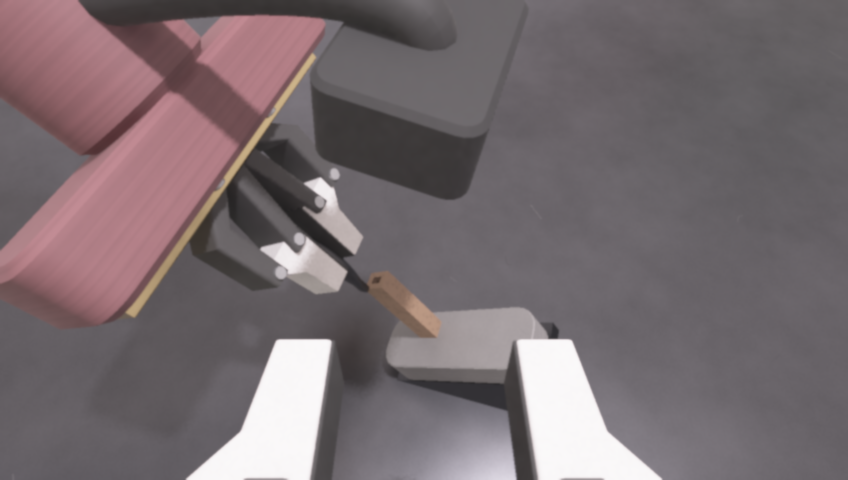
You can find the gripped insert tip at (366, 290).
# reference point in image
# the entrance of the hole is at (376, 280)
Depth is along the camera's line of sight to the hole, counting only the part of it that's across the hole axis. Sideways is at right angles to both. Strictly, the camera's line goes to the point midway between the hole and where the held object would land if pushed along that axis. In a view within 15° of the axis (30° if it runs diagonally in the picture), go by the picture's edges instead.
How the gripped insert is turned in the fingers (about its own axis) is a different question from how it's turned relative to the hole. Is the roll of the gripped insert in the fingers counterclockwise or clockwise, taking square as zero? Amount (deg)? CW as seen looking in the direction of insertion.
Hard to tell from this view: probably between 33° clockwise and 6° counterclockwise. I'd look again from closer, or from another side.

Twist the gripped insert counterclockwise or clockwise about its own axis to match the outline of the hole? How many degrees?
Can't tell exactly from this view: probably between 10° clockwise and 30° counterclockwise. A closer look or another angle would help.

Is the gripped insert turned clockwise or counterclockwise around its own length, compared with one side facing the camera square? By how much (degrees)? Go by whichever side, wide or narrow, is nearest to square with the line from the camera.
Unclear from this view: somewhere between 5° clockwise and 35° counterclockwise. A closer look or another angle would help.
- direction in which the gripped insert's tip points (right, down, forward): [0.55, 0.60, 0.59]
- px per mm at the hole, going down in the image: 2.3

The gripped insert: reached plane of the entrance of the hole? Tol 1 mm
yes
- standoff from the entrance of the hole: 0.1 mm
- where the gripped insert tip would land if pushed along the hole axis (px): (366, 290)
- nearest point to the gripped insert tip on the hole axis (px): (376, 280)
